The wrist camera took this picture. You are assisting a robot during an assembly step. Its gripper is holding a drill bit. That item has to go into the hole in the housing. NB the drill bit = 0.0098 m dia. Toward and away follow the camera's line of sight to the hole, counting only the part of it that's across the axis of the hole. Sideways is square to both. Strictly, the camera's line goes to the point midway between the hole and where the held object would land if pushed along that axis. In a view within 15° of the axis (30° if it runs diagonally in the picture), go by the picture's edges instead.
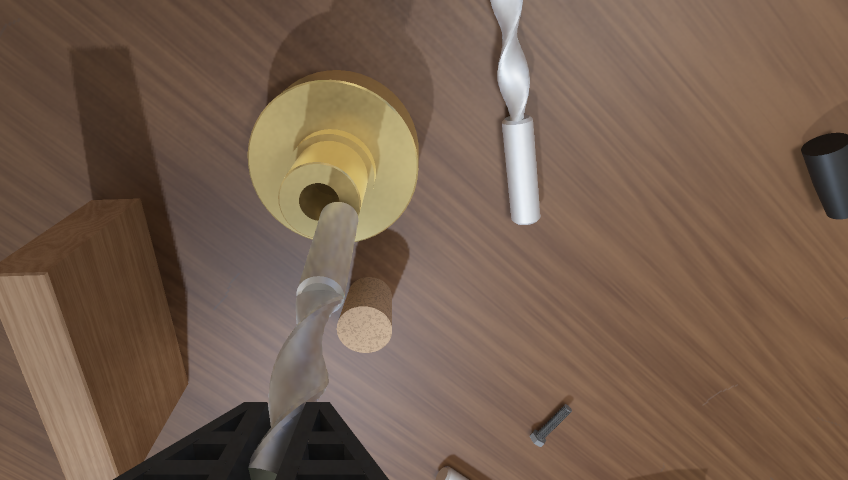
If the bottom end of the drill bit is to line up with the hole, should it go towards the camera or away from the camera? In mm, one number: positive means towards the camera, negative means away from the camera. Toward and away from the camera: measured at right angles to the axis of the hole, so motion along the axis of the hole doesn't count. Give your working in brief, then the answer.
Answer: Leading end at [339, 217], hole at [319, 202]
Gap along the axis ≈ 2.2 mm
Pushed straight in, it lands at [340, 213]
Its miss has a component of 2.8 px away from the camera
Scale that way ≈ 3.53 px/mm
Offset = 2.8 / 3.53 = 0.8 mm
So: 0.8
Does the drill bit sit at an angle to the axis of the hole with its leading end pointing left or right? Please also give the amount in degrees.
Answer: Left, 3°
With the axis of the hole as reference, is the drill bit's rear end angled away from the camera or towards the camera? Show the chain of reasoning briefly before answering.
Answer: If it were straight, the drill bit would be seen about 24° from end-on
It's seen about 29° from end-on
Its rear end leans 29 - 24 = 5° away from the camera, so its leading end points towards the camera
So: Away
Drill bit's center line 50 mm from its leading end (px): [308, 346]
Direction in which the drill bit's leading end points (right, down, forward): [-0.01, -0.50, 0.86]
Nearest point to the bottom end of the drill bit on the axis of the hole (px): [317, 205]
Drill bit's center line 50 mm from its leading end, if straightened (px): [302, 325]
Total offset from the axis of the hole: 6.3 mm
